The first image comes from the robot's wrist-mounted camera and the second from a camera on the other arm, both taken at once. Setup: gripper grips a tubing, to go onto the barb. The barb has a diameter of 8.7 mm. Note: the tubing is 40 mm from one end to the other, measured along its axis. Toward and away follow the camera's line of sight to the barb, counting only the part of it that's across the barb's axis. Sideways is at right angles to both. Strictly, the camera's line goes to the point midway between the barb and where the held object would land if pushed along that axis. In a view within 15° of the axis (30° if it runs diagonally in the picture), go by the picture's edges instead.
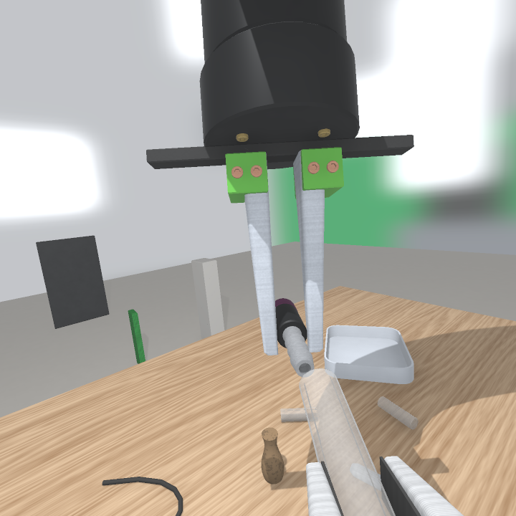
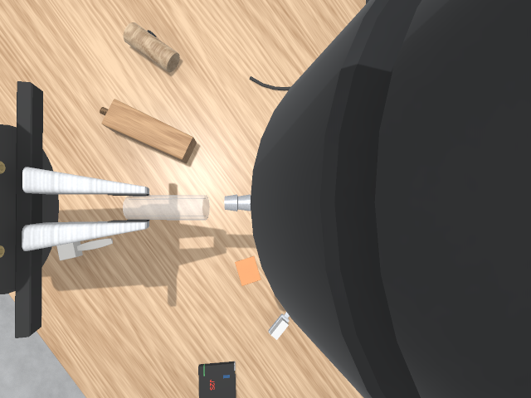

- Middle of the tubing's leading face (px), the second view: (206, 207)
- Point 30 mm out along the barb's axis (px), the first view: (330, 435)
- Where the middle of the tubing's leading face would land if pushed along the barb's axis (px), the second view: (224, 207)
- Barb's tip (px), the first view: (304, 368)
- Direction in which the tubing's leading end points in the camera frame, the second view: [1.00, -0.01, -0.09]
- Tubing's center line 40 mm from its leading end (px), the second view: (130, 207)
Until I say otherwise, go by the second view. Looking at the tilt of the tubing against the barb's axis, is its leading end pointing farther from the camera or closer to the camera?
Closer
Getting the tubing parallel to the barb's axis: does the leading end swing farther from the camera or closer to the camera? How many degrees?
Farther, 11 deg
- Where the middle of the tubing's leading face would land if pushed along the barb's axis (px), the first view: (311, 367)
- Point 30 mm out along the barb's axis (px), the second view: (164, 203)
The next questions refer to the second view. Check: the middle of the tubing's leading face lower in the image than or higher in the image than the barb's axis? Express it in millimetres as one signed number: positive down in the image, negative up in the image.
2.3
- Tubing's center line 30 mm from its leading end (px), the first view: (352, 486)
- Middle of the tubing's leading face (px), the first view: (318, 383)
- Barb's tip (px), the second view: (224, 202)
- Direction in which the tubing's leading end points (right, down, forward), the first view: [-0.04, -0.35, 0.94]
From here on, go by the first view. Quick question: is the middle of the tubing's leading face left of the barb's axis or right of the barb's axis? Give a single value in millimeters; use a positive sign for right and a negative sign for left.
2.3
